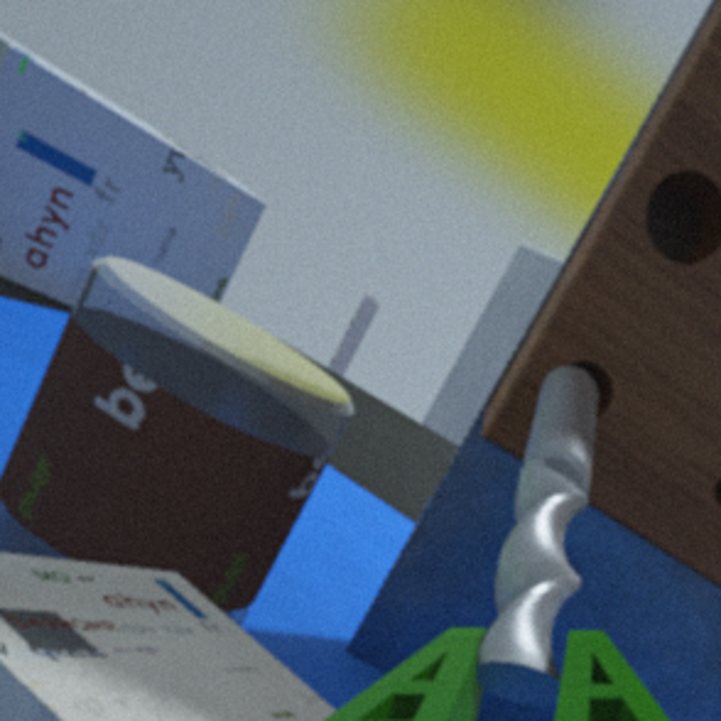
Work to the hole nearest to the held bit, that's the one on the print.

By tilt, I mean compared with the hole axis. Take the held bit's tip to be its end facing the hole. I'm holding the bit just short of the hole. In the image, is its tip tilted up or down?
Up

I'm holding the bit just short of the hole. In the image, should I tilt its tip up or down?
Down

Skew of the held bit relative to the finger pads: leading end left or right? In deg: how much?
0 degrees
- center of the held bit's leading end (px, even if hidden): [569, 393]
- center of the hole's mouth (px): [584, 391]
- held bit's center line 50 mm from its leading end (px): [556, 473]
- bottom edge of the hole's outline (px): [585, 420]
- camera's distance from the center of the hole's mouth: 24.9 cm
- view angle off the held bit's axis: 16 degrees
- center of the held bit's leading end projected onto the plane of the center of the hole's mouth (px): [567, 391]
